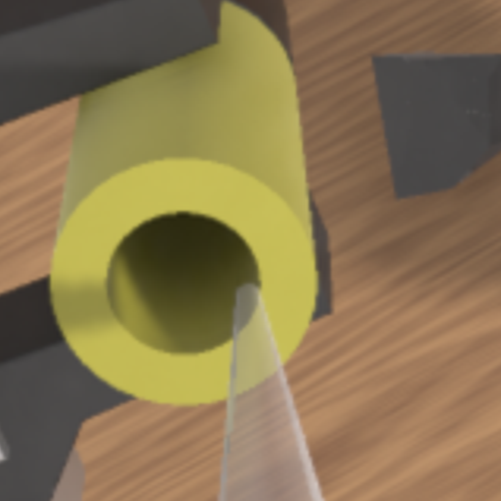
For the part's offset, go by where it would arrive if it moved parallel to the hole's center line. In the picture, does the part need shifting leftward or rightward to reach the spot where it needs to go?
It needs shifting leftward.

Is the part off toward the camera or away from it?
away

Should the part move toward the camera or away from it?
toward

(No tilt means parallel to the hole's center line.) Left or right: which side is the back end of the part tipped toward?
Right

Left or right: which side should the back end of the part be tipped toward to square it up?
Left

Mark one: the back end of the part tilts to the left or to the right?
right

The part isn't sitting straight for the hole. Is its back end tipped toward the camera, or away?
Away
